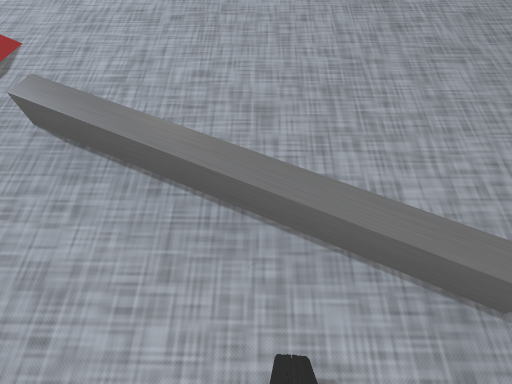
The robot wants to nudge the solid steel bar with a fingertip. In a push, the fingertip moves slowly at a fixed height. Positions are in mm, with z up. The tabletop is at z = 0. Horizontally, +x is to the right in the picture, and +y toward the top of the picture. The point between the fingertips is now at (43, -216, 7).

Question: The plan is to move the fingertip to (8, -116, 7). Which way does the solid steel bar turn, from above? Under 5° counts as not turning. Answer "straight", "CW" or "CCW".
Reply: straight

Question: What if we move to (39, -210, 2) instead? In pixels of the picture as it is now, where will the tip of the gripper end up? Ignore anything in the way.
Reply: (280, 344)

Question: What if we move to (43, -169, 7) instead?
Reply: (284, 237)

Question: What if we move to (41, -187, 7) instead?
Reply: (283, 279)
